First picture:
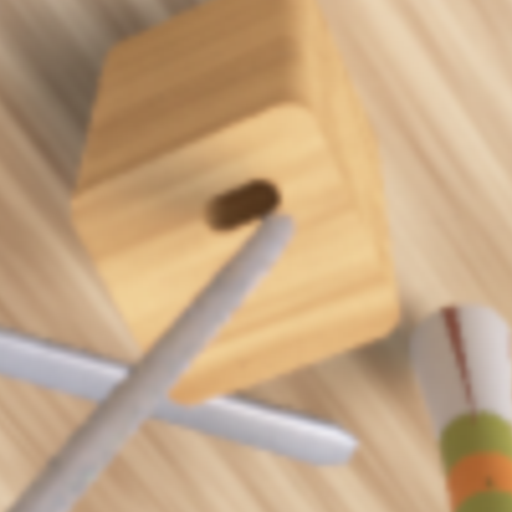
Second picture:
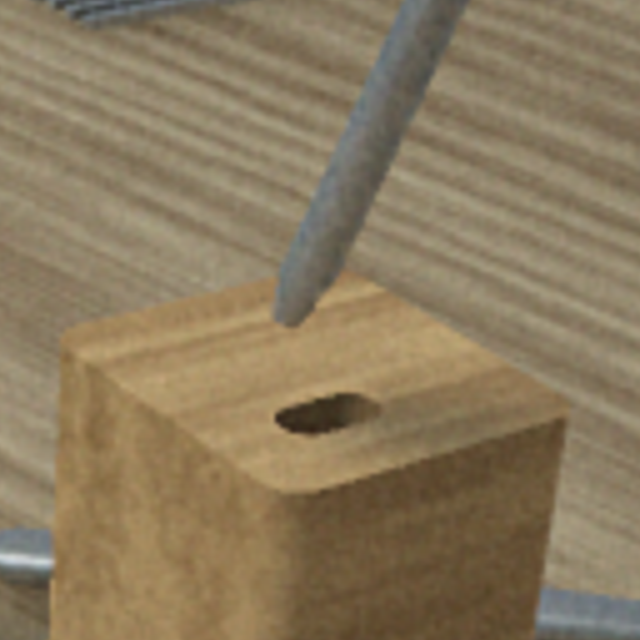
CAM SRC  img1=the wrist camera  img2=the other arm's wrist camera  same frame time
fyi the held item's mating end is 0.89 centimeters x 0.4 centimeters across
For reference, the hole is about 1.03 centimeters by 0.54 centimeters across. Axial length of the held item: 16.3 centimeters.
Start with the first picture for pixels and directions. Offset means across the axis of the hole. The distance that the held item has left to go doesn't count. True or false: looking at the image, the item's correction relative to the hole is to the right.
False
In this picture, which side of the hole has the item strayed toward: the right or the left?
It has strayed toward the right.
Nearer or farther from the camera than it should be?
nearer
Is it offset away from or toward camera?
Toward
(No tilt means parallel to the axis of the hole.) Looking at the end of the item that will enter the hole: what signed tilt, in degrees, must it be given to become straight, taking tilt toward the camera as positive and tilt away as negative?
2°
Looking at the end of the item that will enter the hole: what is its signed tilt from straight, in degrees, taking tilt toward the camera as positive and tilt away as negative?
-2°
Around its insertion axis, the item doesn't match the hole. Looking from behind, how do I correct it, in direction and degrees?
Clockwise by 36°
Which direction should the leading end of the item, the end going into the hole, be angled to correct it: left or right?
left
